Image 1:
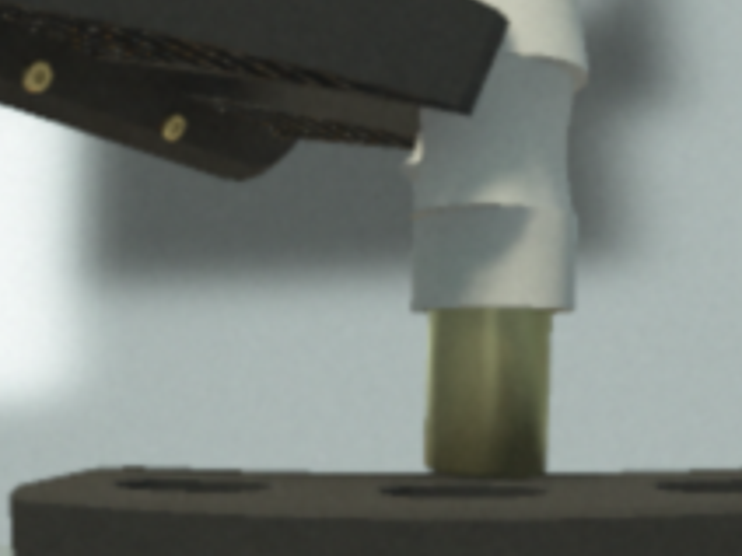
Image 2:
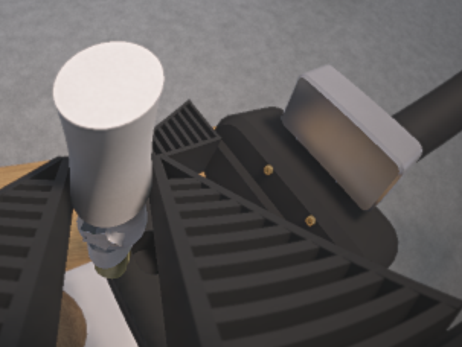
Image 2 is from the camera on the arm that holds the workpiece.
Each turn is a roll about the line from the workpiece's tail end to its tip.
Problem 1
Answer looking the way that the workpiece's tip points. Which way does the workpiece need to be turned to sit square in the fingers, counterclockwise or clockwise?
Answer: Counterclockwise

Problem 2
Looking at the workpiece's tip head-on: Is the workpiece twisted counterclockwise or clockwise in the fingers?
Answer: Counterclockwise

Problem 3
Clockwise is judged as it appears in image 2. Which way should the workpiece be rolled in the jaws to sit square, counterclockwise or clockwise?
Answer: Counterclockwise

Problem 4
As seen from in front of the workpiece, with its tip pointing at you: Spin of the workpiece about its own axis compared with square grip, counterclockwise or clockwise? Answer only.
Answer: Counterclockwise
